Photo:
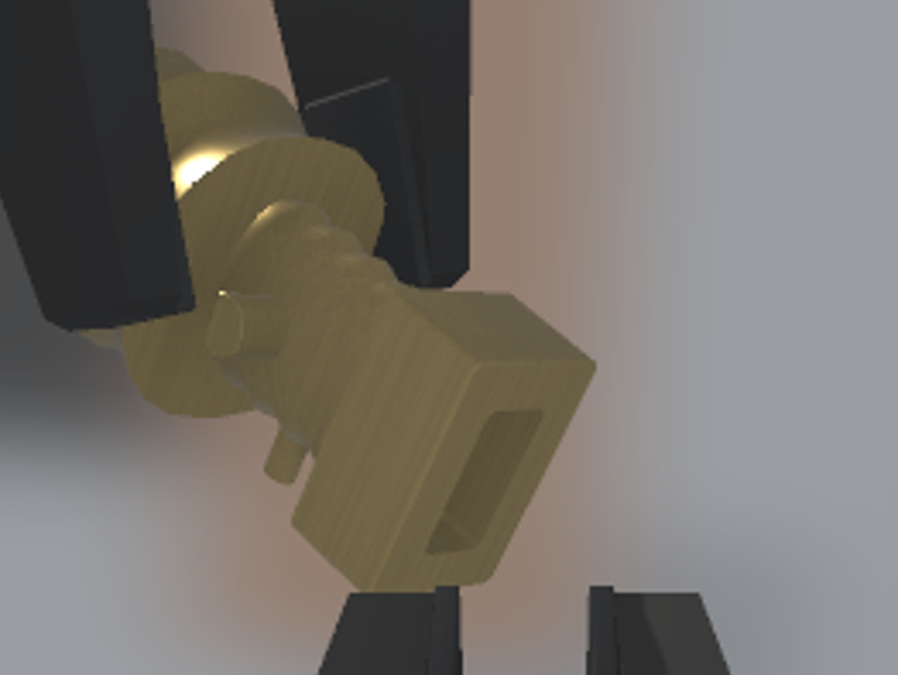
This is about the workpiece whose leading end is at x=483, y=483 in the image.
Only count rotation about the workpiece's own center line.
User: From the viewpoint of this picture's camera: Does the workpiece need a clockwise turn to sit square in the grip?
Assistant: No

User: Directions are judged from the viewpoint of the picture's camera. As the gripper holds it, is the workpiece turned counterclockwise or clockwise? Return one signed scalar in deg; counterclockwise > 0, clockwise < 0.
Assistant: -6
